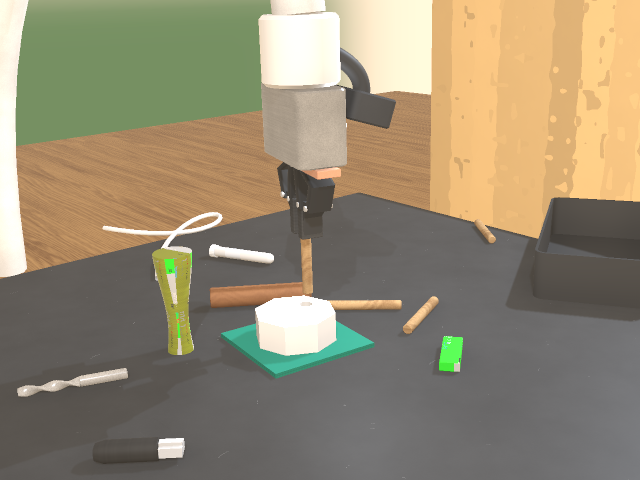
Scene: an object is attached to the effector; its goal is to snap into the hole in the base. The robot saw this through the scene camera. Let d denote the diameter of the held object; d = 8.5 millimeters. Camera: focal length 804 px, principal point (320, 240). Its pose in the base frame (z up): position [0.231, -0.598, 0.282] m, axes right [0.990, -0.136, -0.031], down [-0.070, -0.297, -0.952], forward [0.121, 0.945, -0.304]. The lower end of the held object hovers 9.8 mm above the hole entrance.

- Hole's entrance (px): (305, 304)
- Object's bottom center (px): (307, 292)
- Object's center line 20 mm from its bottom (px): (307, 270)
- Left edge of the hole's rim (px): (299, 304)
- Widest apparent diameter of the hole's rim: 13 px
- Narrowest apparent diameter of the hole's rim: 5 px
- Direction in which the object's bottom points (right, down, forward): [0.03, 0.95, 0.30]
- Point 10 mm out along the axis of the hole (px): (305, 292)
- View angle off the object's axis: 69°
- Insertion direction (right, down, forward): [0.03, 0.95, 0.30]
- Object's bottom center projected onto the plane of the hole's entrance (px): (308, 303)
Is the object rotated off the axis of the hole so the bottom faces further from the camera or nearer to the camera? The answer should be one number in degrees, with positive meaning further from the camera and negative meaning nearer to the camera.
0
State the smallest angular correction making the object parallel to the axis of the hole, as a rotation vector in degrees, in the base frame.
[0, 0, 0]
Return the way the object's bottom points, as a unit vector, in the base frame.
[0.00, 0.00, -1.00]
